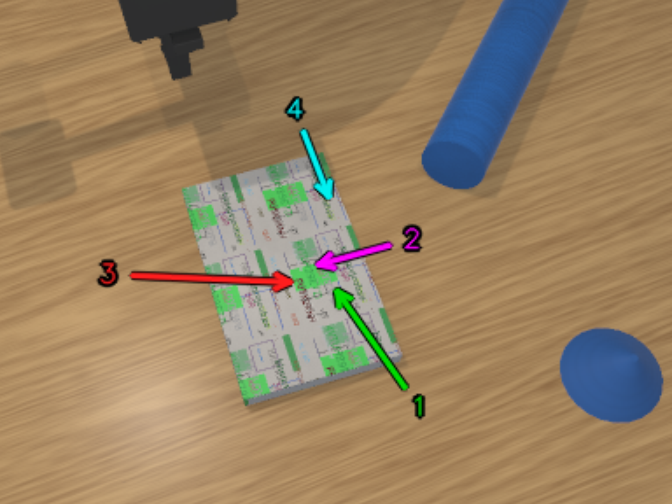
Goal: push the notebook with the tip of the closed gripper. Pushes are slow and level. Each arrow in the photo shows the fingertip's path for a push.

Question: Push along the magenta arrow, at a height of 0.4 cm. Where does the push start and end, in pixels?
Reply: From (389, 245) to (318, 264)

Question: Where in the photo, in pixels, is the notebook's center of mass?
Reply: (286, 272)

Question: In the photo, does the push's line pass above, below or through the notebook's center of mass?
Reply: Through it

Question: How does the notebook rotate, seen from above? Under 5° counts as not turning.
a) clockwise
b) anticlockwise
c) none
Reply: c
